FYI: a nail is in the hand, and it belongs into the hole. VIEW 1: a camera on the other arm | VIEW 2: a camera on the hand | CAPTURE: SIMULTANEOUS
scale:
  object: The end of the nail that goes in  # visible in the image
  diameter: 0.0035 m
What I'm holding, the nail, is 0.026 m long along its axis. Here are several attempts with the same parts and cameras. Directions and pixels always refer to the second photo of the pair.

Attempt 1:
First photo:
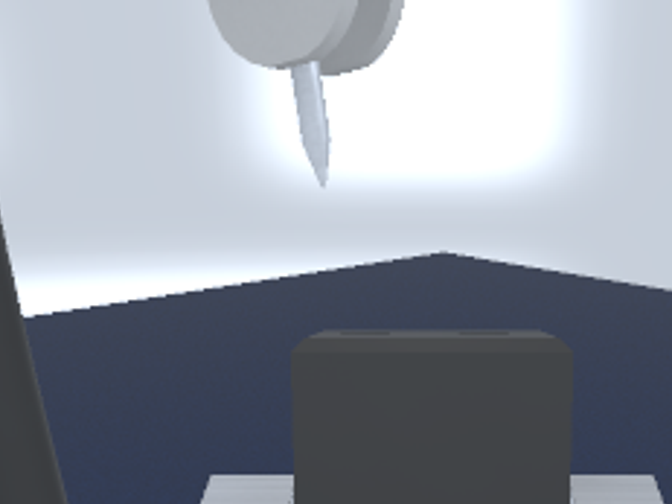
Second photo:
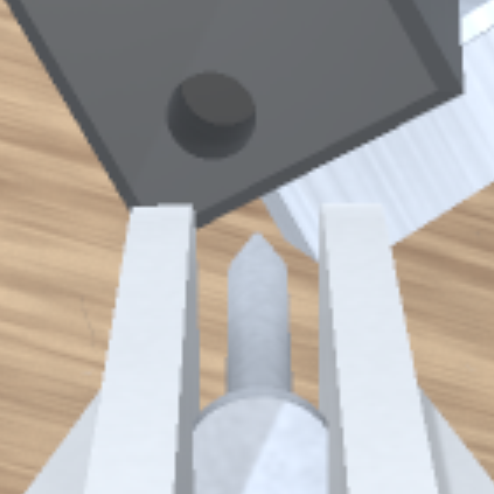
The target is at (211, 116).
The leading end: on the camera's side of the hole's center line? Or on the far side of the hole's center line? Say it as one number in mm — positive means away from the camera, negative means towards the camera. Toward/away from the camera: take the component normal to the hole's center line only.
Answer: +1.2
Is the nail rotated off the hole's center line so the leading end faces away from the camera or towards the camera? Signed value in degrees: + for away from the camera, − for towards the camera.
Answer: -5
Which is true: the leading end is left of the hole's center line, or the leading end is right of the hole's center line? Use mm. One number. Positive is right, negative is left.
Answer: +5.2
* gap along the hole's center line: 17.3 mm

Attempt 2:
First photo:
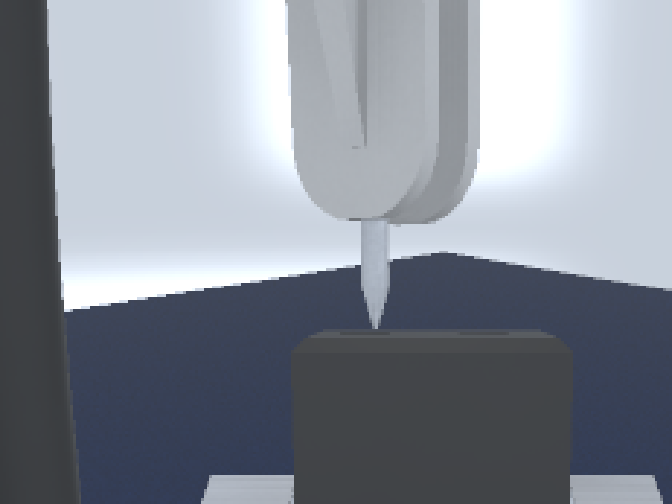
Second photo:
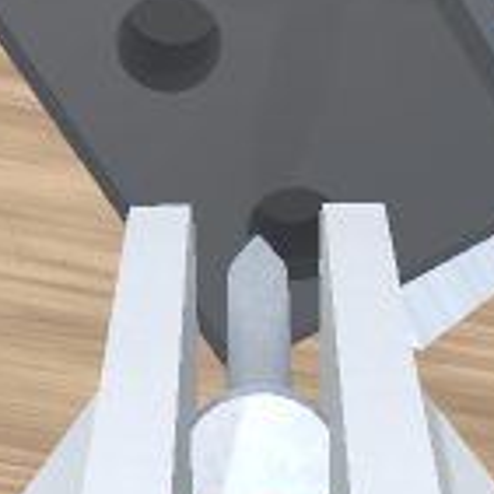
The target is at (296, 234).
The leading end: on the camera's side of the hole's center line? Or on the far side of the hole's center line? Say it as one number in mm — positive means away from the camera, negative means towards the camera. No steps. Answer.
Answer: 0.0
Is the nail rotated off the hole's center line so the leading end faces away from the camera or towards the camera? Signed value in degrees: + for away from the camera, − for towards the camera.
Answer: 0
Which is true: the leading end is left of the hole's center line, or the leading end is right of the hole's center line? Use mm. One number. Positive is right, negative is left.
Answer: -2.4
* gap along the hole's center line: 0.4 mm
